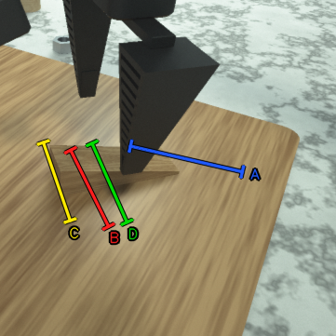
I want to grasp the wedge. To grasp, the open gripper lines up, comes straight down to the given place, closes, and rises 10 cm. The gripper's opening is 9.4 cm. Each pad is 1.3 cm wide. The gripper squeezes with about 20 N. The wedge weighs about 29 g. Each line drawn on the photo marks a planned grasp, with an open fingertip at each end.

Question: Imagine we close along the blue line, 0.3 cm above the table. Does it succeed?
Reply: No
